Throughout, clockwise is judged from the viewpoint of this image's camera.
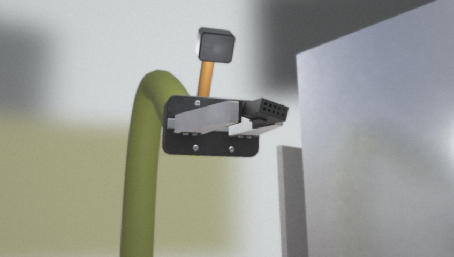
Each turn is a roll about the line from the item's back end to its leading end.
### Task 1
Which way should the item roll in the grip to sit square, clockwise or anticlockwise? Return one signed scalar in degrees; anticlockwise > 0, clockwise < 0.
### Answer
13
